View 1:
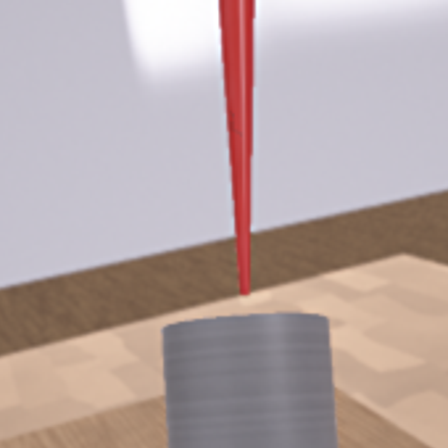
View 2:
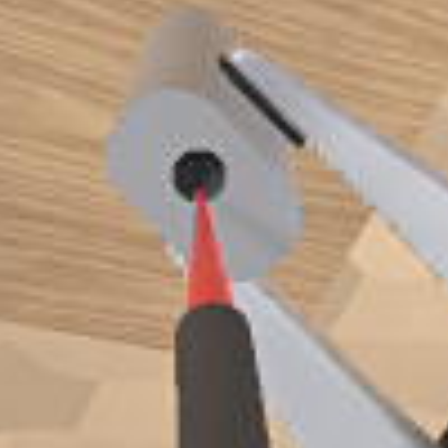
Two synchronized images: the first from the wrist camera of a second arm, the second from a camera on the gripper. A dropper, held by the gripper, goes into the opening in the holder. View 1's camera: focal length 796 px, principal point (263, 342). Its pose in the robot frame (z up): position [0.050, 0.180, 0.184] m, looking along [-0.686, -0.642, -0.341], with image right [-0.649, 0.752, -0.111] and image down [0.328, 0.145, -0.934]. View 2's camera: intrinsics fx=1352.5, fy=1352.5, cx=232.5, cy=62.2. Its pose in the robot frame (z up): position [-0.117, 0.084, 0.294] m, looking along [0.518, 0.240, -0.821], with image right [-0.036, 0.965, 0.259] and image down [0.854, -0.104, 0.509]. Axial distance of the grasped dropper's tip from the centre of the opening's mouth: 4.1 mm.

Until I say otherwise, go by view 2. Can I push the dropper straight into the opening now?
No. Tilt the dropper's tail end 3 degrees to the left, pivoting on its tip. Shift the dropper 1.3 mm toward the viewer. Then slide it straight in.
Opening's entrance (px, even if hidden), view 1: (255, 332)
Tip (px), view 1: (244, 295)
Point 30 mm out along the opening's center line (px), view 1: (238, 78)
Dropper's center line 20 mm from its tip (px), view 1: (239, 121)
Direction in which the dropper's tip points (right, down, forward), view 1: [0.03, 1.00, -0.06]
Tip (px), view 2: (199, 194)
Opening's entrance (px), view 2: (199, 176)
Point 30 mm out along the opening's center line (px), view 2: (192, 250)
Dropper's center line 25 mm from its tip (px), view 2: (205, 259)
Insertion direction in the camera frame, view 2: [0.00, -0.19, 0.98]
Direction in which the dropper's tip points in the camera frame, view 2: [-0.05, -0.19, 0.98]
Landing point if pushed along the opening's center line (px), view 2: (199, 186)
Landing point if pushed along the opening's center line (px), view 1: (247, 331)

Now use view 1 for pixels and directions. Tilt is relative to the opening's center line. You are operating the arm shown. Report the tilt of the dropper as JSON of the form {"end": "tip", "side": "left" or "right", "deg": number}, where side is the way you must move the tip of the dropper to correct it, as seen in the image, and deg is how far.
{"end": "tip", "side": "right", "deg": 2}

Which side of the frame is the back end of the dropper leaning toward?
Right
